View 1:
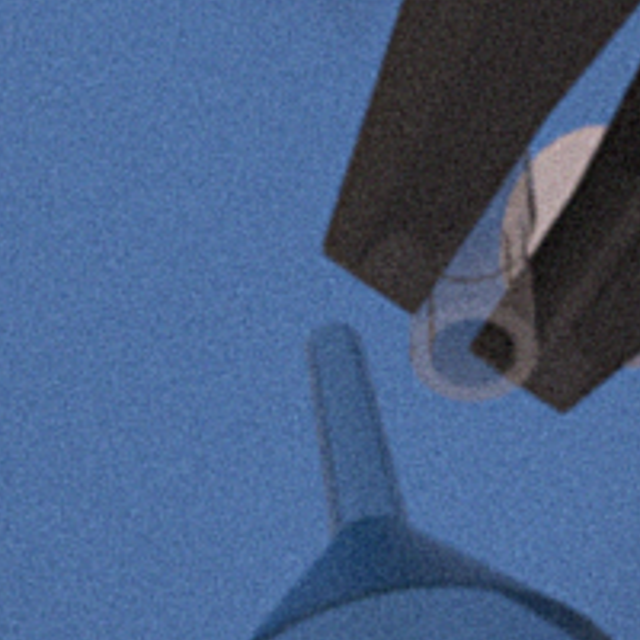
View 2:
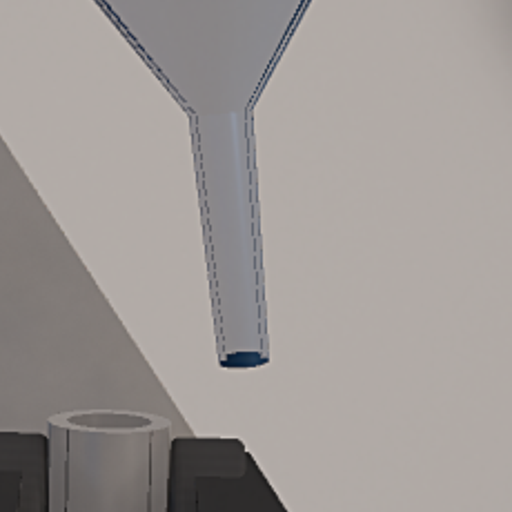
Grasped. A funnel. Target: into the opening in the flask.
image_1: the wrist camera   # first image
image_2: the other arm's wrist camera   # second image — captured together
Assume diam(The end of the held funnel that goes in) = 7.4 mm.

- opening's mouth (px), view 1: (473, 353)
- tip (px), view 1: (333, 344)
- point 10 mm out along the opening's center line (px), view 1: (476, 412)
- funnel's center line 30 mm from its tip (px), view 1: (373, 548)
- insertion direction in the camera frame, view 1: [0.01, -0.62, 0.79]
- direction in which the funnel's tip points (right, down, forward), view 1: [-0.15, -0.61, 0.78]
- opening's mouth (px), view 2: (109, 420)
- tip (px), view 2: (244, 362)
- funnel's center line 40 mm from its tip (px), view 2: (211, 21)
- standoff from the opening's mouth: 6.5 mm
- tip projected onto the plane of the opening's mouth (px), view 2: (242, 417)
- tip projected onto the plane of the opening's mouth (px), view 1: (335, 307)
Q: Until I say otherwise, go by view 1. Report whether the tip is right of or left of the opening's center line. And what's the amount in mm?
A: left, 15.1 mm
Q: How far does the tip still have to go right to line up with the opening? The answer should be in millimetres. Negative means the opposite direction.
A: 15.1
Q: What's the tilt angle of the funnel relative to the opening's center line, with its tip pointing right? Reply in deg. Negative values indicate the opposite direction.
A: -9.1
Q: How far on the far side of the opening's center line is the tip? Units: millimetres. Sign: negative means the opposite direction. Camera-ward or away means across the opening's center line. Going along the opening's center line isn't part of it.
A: -6.3
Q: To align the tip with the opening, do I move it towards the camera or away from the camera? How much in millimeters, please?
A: away, 6.3 mm
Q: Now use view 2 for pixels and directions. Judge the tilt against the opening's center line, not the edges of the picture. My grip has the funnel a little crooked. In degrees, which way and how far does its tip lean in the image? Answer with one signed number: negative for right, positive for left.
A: -6.9°
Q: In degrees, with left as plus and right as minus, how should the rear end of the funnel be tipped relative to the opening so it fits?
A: -6.9°
